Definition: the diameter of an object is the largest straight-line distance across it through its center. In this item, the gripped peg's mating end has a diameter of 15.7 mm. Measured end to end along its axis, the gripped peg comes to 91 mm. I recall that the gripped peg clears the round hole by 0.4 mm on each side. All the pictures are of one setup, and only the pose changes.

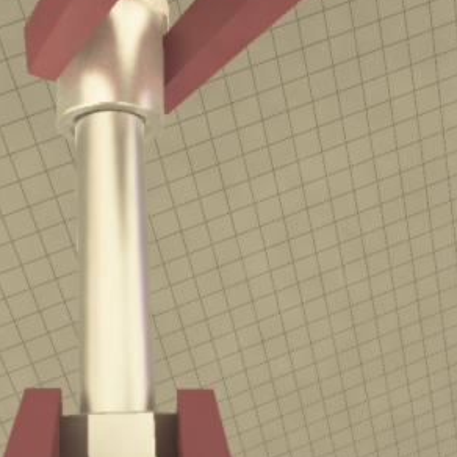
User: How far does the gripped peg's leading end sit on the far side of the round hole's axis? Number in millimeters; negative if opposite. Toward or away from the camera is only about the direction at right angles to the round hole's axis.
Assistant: -2.3
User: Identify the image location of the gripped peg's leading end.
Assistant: (109, 127)
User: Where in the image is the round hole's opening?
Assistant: (110, 127)
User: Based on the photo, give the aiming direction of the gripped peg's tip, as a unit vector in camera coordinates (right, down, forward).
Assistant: [-0.03, -0.96, 0.28]

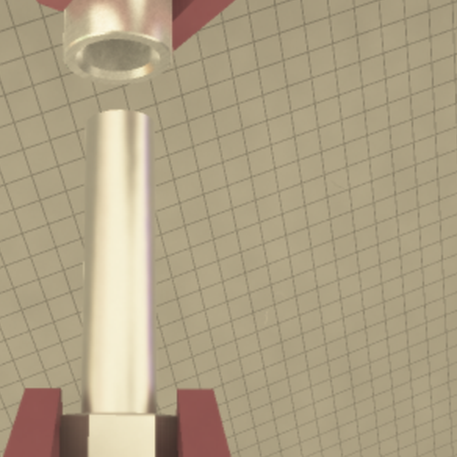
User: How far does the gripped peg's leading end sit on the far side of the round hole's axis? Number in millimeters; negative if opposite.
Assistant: 1.8
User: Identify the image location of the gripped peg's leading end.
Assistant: (120, 125)
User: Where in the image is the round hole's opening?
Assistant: (117, 60)
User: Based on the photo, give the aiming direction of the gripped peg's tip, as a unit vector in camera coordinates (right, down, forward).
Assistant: [0.01, -0.96, 0.26]

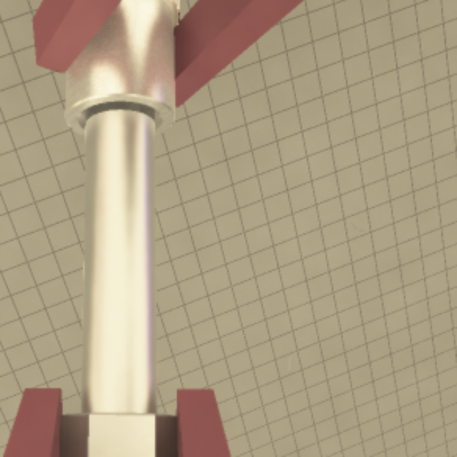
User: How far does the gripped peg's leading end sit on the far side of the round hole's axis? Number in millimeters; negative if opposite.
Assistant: 0.0
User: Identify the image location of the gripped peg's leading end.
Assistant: (120, 125)
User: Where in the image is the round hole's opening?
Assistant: (120, 120)
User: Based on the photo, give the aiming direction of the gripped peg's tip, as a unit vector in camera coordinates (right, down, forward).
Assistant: [0.01, -0.96, 0.26]

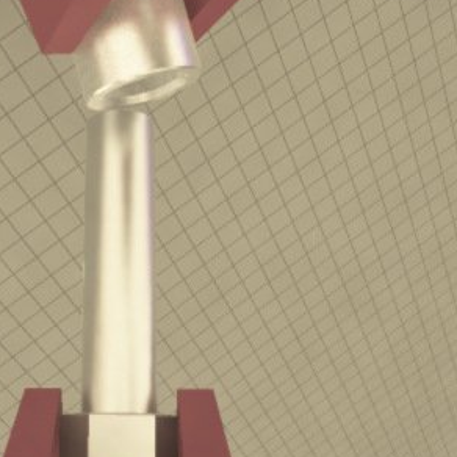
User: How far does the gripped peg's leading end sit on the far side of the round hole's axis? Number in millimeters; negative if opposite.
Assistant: 14.1
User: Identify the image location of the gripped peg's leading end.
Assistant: (120, 125)
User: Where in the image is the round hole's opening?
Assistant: (144, 90)
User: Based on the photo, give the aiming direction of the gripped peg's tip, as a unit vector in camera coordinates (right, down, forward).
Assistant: [0.01, -0.96, 0.26]

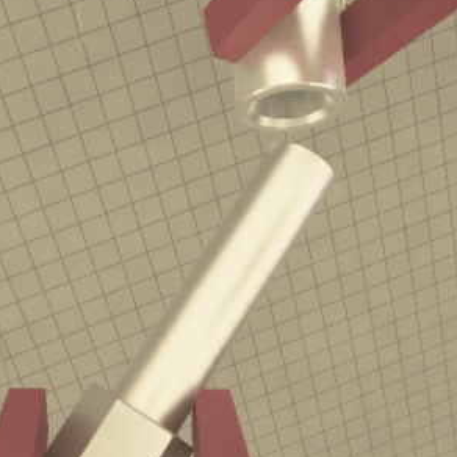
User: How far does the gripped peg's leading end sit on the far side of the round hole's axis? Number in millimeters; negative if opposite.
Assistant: -5.3
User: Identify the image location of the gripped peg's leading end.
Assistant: (301, 164)
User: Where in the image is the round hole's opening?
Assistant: (290, 109)
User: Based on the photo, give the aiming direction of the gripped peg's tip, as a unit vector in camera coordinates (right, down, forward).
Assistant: [0.55, -0.82, 0.18]

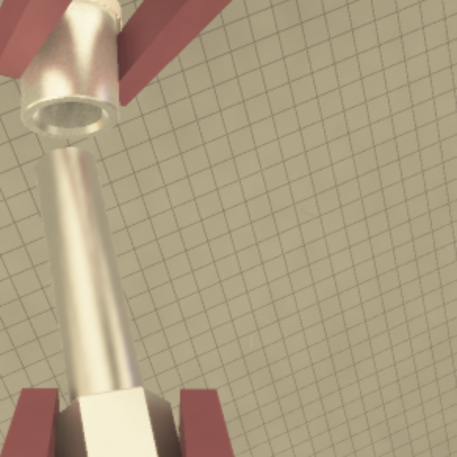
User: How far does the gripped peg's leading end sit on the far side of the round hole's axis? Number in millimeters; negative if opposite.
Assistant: 1.0
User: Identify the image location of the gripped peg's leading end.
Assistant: (65, 168)
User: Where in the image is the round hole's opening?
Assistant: (70, 119)
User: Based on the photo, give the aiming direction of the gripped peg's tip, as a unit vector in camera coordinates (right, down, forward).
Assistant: [-0.17, -0.83, 0.53]

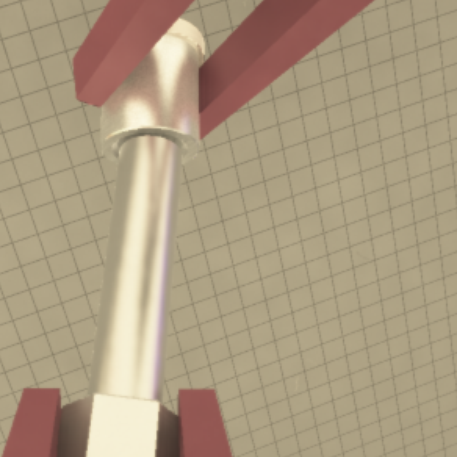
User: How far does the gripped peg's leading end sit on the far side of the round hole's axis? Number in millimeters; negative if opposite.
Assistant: -5.0
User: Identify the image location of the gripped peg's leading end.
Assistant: (150, 155)
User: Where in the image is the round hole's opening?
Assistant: (149, 150)
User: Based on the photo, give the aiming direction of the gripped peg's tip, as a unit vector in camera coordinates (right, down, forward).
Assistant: [0.11, -0.87, 0.47]

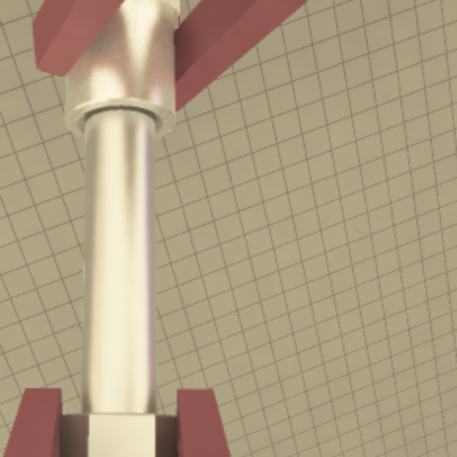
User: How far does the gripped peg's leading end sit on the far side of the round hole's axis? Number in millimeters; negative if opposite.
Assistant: 0.1
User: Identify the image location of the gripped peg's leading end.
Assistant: (120, 125)
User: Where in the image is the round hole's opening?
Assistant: (120, 124)
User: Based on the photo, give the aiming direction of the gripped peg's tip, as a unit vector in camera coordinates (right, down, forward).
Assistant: [0.01, -0.96, 0.26]
